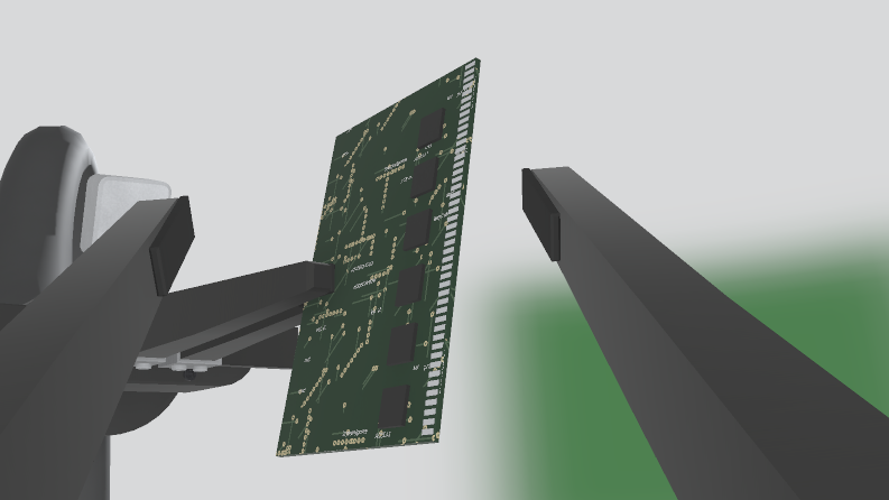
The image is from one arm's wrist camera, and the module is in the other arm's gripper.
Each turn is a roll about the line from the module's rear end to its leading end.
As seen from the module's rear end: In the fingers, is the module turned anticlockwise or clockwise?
Anticlockwise
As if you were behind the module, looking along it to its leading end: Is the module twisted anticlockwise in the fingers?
Yes
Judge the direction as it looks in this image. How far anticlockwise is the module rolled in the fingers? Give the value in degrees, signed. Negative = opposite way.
-12
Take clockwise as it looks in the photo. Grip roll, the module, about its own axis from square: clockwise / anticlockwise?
Clockwise
